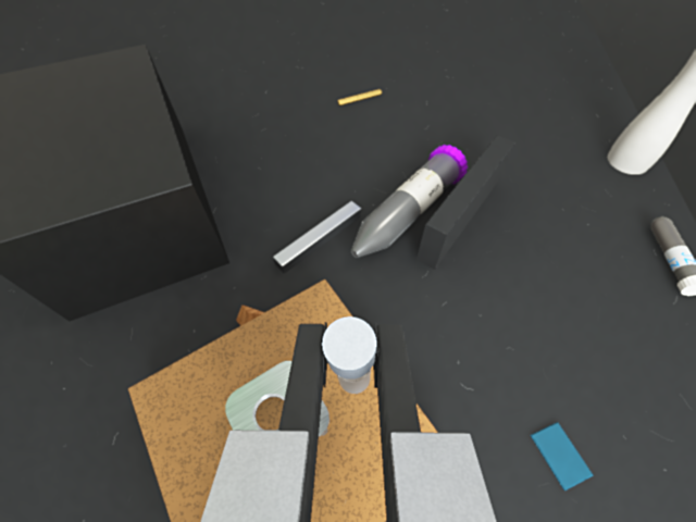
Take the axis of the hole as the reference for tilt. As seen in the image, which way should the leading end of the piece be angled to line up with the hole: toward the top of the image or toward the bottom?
bottom
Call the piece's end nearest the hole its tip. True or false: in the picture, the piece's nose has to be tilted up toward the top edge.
False
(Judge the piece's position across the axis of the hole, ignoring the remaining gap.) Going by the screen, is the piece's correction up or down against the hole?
The correction is down on the screen.
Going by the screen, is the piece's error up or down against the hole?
The error is up on the screen.
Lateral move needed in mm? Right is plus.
-38.0 mm
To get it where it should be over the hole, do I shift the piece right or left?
left
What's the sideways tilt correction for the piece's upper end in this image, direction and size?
Right, 3°
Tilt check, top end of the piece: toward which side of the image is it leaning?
Left
